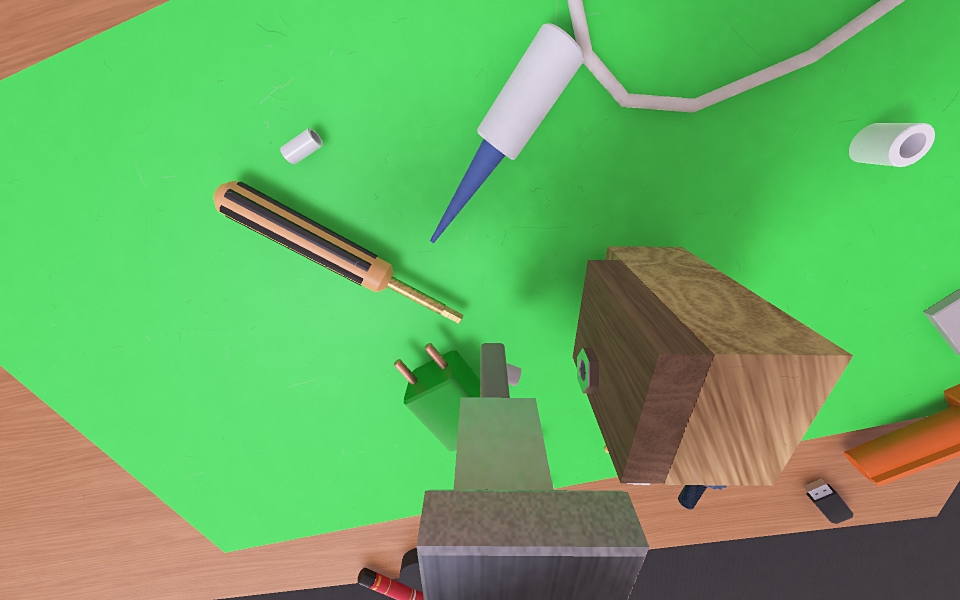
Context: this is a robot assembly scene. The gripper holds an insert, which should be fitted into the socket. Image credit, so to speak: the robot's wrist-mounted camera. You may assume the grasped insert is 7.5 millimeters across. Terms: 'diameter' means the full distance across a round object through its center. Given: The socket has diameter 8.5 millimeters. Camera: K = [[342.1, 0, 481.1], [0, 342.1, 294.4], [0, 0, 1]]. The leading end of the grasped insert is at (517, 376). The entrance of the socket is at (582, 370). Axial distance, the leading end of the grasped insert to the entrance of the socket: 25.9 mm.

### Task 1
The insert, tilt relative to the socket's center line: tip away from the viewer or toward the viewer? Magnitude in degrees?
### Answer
11° away
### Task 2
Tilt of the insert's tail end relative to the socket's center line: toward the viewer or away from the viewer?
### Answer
toward
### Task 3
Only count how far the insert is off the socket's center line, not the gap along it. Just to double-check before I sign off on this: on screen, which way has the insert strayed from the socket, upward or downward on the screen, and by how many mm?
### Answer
Downward, 3 mm
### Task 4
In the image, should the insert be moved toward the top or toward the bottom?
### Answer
Top
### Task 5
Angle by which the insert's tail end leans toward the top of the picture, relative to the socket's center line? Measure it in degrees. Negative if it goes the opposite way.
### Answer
18
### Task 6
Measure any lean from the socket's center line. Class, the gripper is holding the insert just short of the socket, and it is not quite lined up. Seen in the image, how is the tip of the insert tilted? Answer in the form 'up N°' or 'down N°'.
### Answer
down 18°
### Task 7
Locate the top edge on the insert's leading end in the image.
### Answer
(520, 367)
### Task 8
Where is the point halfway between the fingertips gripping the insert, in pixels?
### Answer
(492, 365)
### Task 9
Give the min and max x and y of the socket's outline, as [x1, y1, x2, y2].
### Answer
[579, 359, 585, 381]
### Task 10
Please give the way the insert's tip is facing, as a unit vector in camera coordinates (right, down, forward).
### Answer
[0.93, 0.35, 0.10]
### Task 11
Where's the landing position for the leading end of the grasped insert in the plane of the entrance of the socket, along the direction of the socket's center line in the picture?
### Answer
(583, 377)
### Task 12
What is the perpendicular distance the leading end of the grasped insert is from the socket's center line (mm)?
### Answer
3
